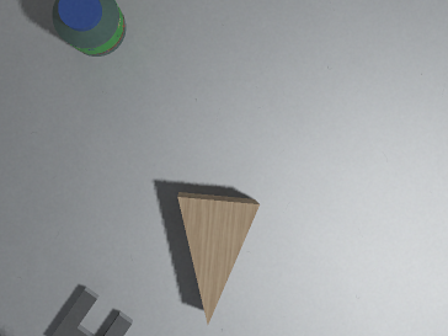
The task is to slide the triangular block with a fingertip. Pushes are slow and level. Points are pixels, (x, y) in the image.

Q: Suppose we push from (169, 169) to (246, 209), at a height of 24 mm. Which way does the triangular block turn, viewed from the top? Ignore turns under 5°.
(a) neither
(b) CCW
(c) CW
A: c
